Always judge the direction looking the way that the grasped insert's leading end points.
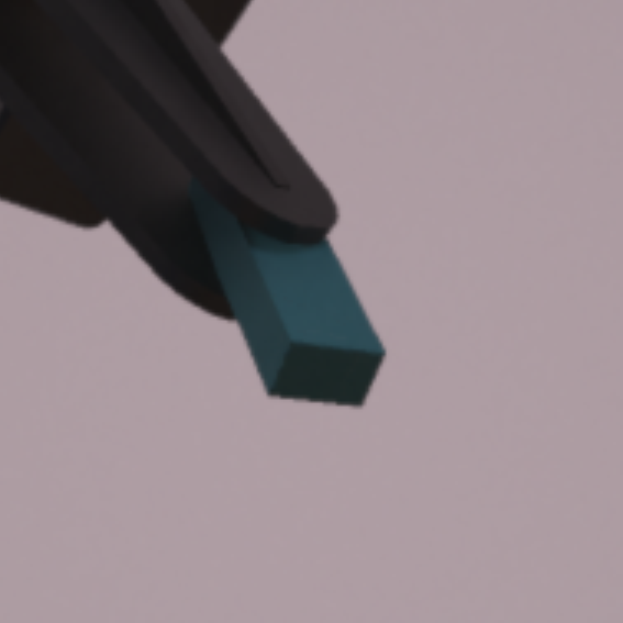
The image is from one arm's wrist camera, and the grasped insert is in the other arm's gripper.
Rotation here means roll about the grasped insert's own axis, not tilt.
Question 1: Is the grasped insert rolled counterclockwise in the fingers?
No
